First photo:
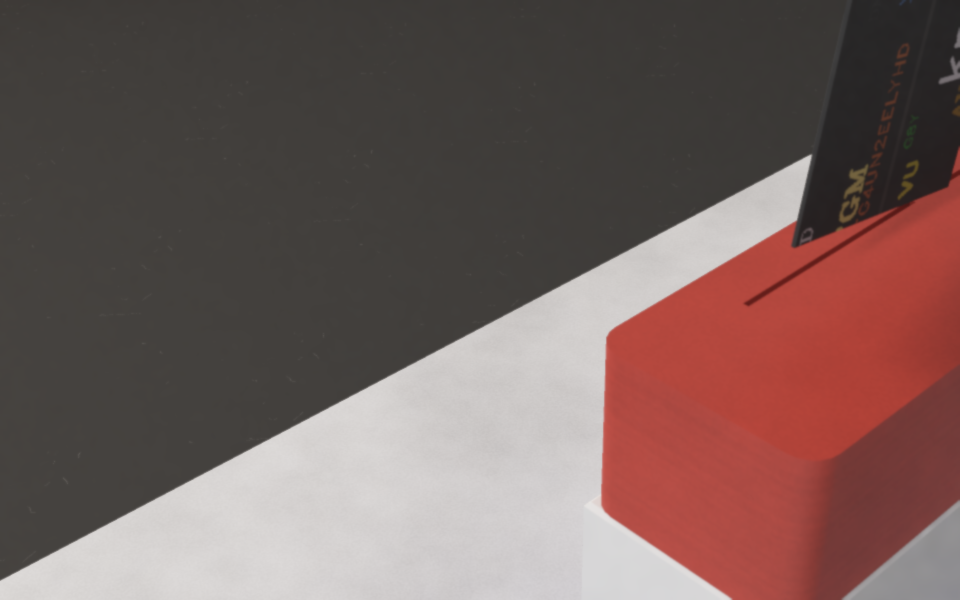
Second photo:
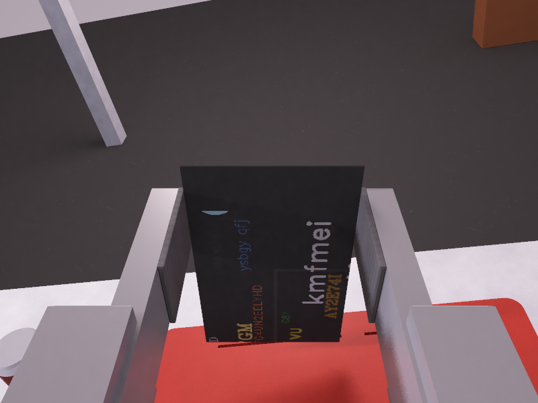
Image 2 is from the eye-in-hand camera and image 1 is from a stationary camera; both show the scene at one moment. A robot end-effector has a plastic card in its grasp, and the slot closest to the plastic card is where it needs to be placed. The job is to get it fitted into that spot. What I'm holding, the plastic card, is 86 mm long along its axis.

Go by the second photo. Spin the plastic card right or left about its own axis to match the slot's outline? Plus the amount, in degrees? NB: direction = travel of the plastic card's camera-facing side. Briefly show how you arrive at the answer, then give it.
Across its tip, its midline runs from (209, 341) to (335, 341)
Matched to the slot, that would run from (210, 340) to (335, 342)
So it's rolled about 1° right
=> Left, 1°
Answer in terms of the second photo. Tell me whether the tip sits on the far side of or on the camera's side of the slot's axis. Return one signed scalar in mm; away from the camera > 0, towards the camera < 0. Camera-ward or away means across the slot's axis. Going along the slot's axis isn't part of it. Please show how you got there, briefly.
The second photo: tip at (272, 341), slot at (278, 341)
The first photo: tip at (874, 215), slot at (833, 250)
Let g be the gap along the axis, d the offset away from the second photo's camera, and s the offset to the right in the second photo
s ≈ -2.4 mm
In the second photo it looks 0.6 mm out along the axis: 0.59 g + 0.81 d + 0.01 s = 0.6
In the first photo it looks 7.4 mm out along the axis: 0.85 g + 0.15 d + 0.5 s = 7.4
Solving: g = 11.5 mm, d = -7.6 mm
=> -7.6
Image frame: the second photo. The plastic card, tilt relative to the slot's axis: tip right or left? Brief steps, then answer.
Tip at (272, 341)
50 mm back along its center line: (272, 253)
If it were straight, that would be at (246, 254)
The difference has a component of 25.0 px right
At about 2.94 px/mm, that's 25.0 / 2.94 = 8.5 mm
Its upper end leans asin(8.5 / 50) = 10° that way, so its tip points left
=> Left
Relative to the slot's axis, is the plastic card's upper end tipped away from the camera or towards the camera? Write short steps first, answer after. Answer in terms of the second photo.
If it were straight, the plastic card would be seen about 37° from end-on
It's seen about 35° from end-on
Its upper end leans 37 - 35 = 2° towards the camera, so its tip points away from the camera
=> Towards
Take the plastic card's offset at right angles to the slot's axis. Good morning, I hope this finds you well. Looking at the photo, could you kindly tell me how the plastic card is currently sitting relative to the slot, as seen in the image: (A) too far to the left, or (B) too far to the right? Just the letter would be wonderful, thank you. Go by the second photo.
A
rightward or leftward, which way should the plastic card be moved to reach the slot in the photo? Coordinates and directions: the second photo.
rightward
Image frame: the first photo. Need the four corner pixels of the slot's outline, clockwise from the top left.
(745, 301), (907, 201), (913, 203), (751, 304)
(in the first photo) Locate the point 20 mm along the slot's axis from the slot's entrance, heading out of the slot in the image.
(845, 160)
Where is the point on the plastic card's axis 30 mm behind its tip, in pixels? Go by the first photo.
(913, 63)
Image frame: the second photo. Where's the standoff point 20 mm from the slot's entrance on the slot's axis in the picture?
(270, 312)
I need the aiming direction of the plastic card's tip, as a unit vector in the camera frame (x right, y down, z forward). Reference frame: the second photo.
[0.00, 0.79, 0.61]
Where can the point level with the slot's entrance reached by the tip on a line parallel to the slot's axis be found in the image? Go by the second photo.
(277, 357)
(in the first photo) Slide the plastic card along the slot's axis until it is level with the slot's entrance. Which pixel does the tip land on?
(866, 266)
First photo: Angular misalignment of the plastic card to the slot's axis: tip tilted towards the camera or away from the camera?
Towards
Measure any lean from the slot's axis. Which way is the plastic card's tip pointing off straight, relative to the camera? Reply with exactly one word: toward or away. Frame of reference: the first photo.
toward
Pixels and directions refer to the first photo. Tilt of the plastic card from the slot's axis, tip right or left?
Left
